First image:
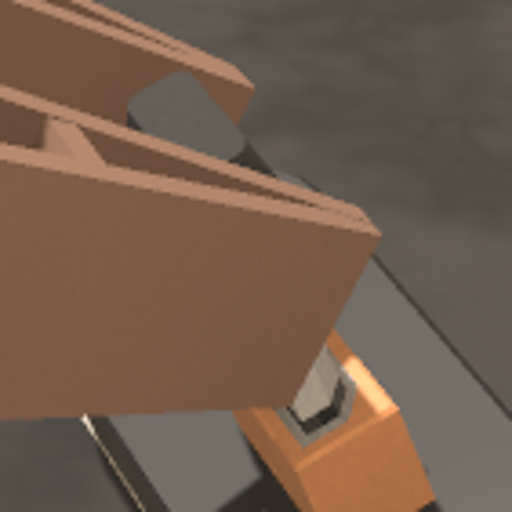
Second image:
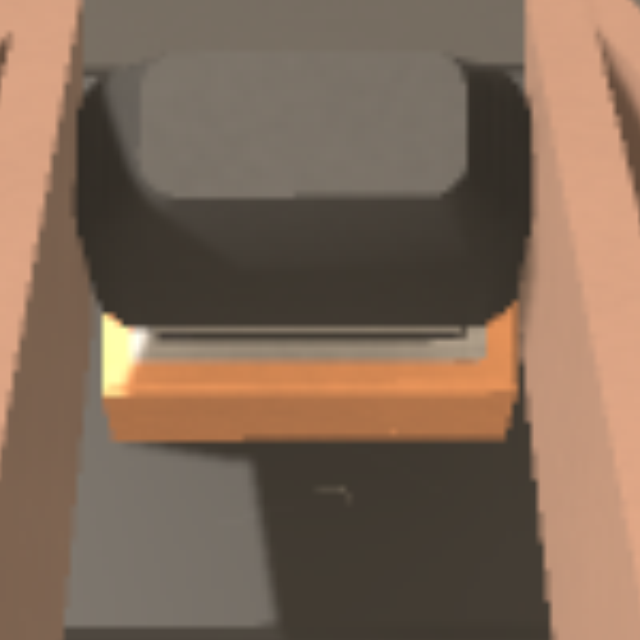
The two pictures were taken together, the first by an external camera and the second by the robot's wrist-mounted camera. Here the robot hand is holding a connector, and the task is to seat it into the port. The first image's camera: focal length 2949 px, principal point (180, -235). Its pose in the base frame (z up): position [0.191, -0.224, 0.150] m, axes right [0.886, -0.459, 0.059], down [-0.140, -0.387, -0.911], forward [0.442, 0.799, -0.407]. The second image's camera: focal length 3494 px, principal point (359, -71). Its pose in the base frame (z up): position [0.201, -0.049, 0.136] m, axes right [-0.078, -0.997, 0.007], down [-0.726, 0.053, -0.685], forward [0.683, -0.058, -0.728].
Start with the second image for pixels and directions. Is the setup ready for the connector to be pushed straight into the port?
Yes. It's lined up and straight, so guide it straight in.
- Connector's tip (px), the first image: (288, 359)
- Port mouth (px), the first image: (294, 369)
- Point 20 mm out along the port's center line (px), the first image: (218, 196)
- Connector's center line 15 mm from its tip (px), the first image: (232, 230)
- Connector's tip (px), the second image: (306, 285)
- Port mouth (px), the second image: (308, 289)
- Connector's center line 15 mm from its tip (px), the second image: (305, 201)
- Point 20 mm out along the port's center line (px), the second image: (307, 175)
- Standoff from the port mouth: 1 mm
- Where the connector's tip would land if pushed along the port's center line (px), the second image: (306, 291)
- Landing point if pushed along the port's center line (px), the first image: (292, 369)
